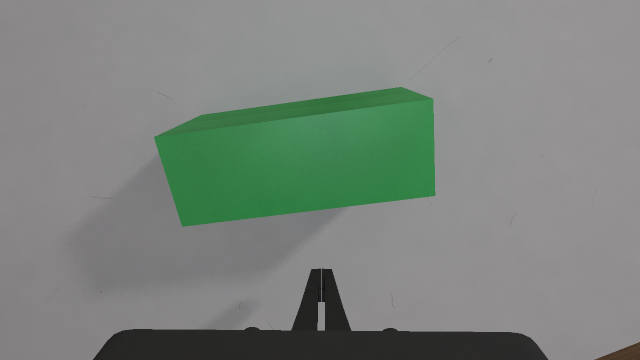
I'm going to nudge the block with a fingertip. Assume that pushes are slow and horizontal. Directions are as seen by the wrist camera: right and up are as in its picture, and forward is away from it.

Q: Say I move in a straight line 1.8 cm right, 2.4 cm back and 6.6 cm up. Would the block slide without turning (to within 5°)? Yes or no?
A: No
